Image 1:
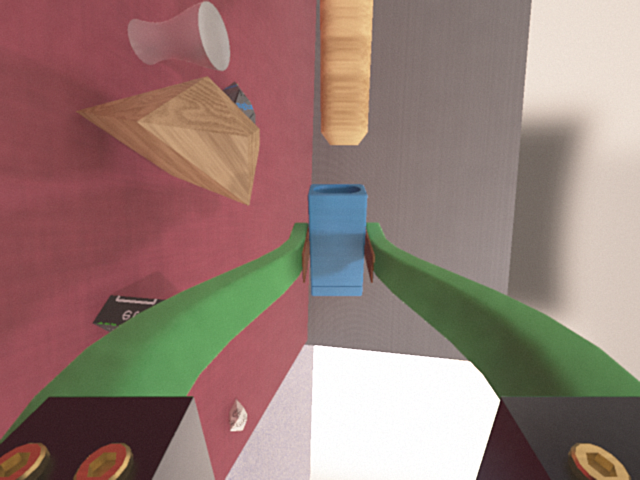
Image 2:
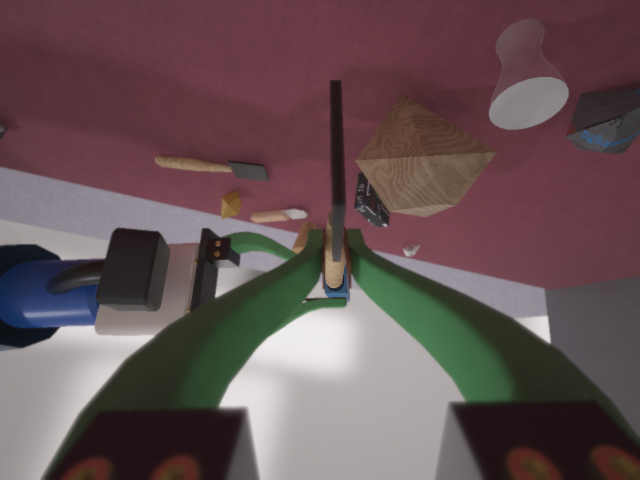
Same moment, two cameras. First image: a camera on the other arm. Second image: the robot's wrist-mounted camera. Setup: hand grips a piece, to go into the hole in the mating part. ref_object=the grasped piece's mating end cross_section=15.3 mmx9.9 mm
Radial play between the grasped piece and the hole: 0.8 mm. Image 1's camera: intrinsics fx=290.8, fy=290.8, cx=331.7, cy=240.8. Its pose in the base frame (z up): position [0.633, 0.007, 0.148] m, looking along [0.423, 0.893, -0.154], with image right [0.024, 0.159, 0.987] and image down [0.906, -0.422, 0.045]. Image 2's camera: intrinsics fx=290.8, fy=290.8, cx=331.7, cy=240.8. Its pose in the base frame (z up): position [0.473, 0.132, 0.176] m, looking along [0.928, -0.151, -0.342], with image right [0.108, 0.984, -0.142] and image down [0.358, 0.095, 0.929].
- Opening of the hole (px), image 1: [337, 189]
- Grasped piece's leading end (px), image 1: [343, 144]
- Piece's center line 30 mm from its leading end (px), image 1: [345, 39]
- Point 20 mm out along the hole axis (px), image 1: [337, 128]
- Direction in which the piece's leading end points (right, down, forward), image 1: [-0.01, 0.95, 0.32]
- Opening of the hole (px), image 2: [335, 278]
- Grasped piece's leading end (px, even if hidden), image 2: [333, 276]
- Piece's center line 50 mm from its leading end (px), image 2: [334, 252]
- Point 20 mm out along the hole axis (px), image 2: [331, 271]
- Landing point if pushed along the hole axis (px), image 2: [336, 281]
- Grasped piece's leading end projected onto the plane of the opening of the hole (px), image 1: [343, 188]

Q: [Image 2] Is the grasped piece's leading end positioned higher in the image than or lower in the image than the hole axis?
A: Lower

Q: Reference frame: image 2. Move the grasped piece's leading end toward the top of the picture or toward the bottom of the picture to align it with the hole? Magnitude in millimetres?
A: Up, 2.1 mm

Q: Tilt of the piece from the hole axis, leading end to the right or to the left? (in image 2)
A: Left

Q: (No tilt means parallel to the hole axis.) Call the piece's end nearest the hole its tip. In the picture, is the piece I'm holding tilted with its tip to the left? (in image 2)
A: Yes

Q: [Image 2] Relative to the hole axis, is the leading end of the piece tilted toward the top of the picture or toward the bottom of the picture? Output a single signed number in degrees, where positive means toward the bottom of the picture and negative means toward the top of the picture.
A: 0

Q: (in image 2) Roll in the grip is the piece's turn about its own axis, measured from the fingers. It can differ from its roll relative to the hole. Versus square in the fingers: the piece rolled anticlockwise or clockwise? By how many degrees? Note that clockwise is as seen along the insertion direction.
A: 0°

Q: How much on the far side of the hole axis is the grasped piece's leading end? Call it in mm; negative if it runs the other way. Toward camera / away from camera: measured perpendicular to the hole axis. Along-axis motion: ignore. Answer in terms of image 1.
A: 0.7

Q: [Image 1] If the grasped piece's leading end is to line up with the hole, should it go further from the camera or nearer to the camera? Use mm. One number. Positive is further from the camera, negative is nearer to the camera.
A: -0.7
